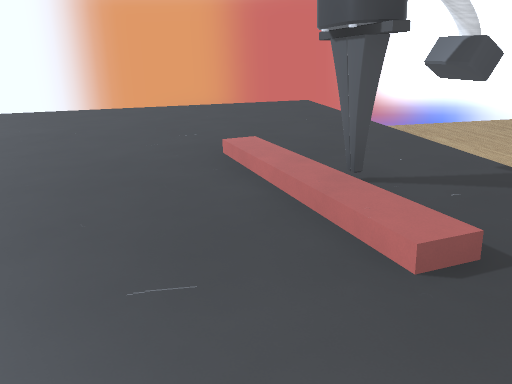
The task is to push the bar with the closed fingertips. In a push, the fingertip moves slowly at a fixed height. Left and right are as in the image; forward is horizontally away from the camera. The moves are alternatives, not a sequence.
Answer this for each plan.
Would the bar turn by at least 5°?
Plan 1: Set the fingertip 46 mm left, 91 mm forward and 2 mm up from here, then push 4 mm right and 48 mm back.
No.
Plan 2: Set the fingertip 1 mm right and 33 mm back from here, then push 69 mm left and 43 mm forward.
No.
